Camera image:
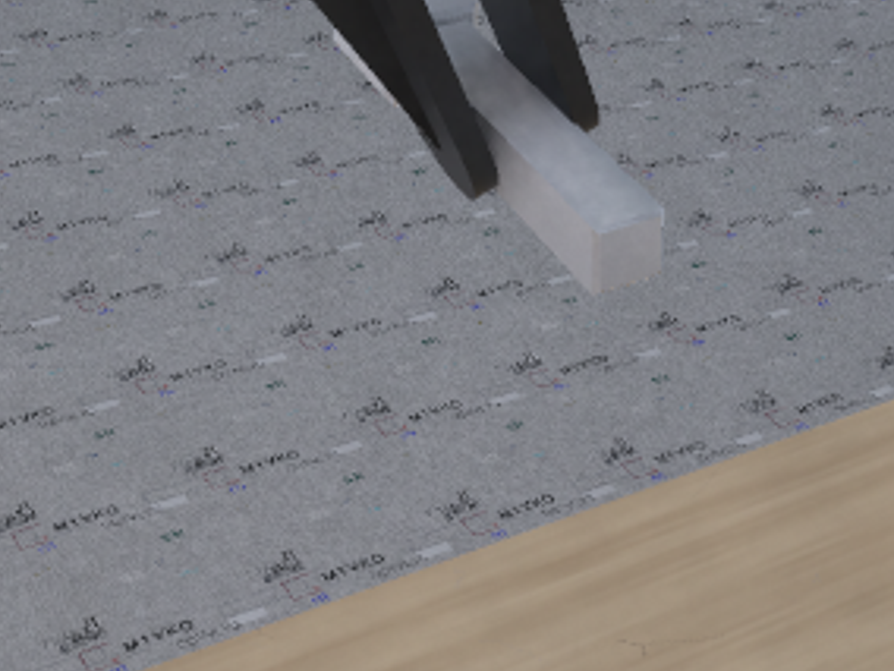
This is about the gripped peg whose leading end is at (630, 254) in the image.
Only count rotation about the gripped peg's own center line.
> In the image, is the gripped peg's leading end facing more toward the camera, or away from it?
Toward
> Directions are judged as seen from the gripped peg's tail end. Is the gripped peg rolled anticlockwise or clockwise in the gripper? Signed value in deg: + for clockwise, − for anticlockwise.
-19
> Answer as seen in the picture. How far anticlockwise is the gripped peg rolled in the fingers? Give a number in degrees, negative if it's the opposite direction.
-19
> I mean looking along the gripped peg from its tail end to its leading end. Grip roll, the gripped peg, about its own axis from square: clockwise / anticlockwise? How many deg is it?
Anticlockwise, 19 degrees
